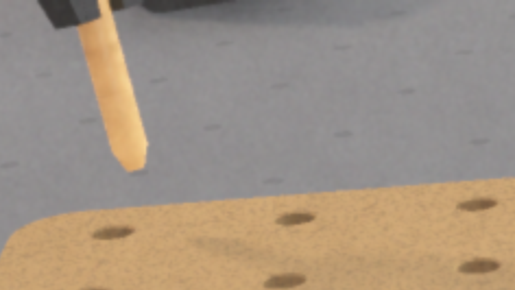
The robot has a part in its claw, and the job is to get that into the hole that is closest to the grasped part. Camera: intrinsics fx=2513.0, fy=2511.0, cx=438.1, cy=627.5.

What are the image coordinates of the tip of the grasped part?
(135, 168)

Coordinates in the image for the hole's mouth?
(113, 232)

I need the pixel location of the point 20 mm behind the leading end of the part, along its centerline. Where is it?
(101, 46)

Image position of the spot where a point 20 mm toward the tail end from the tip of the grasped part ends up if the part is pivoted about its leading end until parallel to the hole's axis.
(118, 46)

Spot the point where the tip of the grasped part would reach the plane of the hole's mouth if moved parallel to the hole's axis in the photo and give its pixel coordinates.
(143, 226)

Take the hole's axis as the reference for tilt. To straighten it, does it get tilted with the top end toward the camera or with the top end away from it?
Top toward

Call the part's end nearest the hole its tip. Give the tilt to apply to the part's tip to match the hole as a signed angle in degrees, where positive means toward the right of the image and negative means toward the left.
-7°

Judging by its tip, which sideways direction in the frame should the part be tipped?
Left
